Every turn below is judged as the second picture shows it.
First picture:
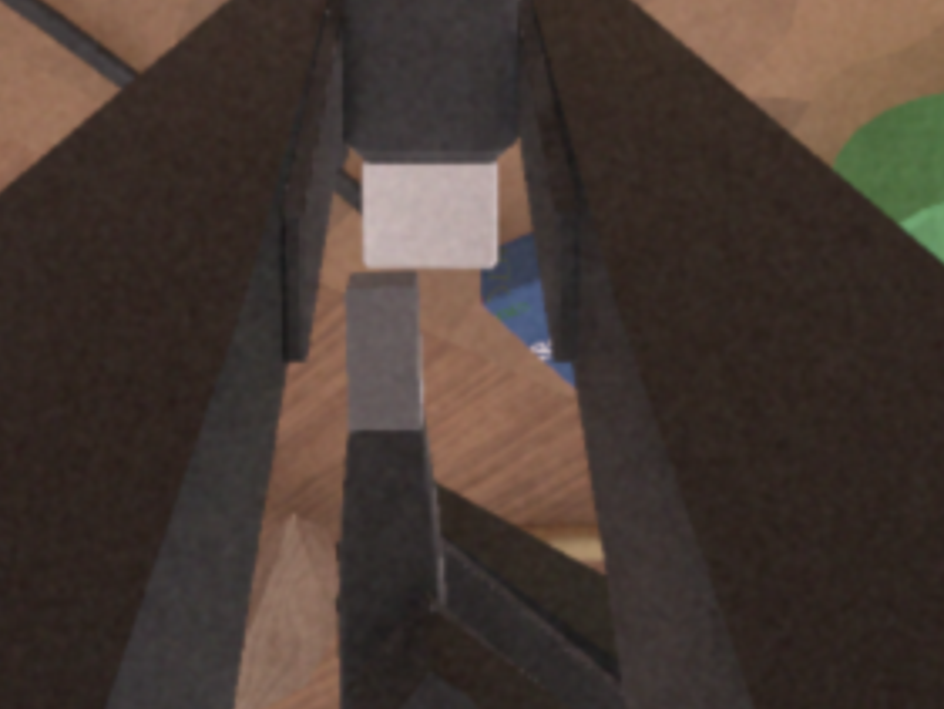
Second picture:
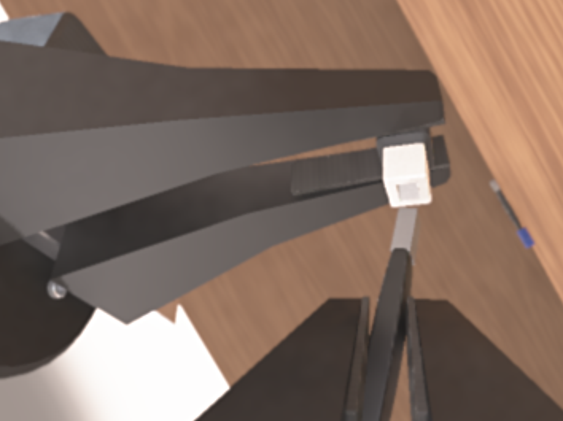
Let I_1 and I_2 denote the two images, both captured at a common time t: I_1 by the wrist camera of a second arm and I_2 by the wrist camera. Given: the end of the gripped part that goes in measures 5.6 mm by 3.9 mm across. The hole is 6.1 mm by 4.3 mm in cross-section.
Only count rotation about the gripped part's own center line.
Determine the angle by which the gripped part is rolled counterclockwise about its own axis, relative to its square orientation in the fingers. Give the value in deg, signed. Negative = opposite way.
12
